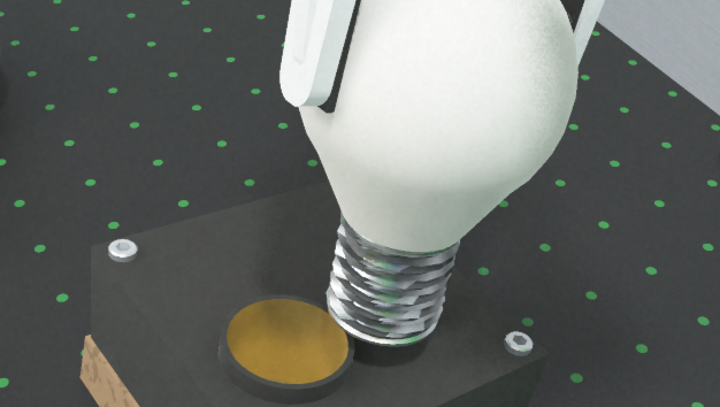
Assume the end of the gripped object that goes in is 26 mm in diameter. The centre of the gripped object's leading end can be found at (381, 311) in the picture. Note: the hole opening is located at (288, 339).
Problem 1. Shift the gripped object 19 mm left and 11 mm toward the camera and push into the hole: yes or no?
No. Tilt the gripped object's tail end 2 degrees toward the camera, pivoting on its leading end. Then make that move, and slide it straight in.
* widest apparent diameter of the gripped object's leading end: 106 px
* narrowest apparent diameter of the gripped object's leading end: 65 px
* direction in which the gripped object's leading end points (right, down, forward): [-0.16, 0.79, 0.59]
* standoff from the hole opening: 4 mm
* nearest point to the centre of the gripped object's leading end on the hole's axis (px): (290, 324)
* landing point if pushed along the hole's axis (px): (378, 325)
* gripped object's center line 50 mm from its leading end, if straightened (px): (430, 117)
